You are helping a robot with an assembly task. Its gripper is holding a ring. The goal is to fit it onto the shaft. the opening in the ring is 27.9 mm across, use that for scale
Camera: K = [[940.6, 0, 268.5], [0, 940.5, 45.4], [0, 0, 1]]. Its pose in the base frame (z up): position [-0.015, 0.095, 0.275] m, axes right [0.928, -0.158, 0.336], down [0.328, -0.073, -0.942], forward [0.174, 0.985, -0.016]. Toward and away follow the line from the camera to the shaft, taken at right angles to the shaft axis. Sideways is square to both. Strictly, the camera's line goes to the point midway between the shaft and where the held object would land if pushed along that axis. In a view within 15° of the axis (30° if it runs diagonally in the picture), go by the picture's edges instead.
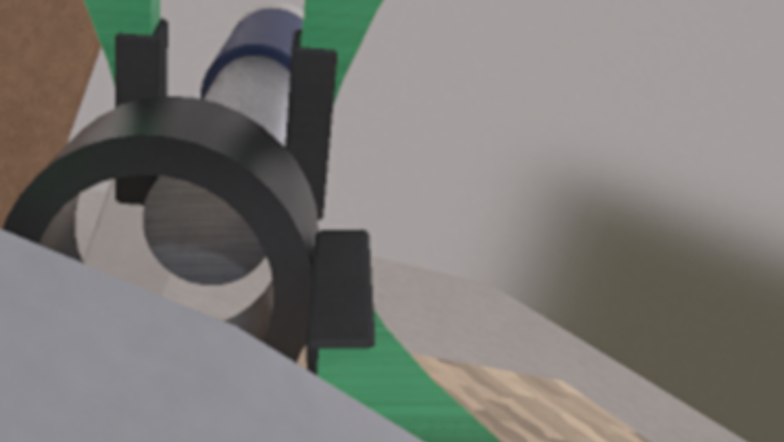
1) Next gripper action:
It's lined up and straight, so push it straight on.

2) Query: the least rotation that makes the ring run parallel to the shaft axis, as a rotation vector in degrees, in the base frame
[0, 0, 0]

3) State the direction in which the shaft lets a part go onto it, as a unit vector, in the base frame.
[0.18, 0.96, 0.20]

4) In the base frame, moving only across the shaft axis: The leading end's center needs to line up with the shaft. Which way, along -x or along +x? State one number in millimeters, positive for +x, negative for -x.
3.2
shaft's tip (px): [208, 223]
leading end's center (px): [178, 231]
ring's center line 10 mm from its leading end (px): [164, 263]
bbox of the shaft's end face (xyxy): [142, 160, 274, 285]
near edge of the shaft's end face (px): [232, 165]
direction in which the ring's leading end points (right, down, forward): [0.08, -0.20, 0.98]
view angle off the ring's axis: 25°
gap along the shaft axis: 2.7 mm
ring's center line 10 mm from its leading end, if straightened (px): [164, 263]
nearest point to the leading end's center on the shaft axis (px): [205, 231]
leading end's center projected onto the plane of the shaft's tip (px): [182, 223]
